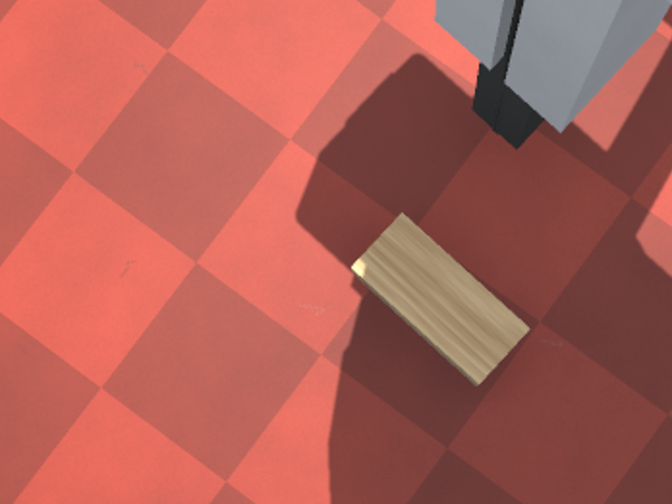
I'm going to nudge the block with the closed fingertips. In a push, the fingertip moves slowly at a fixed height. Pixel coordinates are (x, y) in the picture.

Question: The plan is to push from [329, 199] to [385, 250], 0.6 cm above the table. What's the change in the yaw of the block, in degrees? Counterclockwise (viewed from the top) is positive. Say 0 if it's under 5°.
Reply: 0
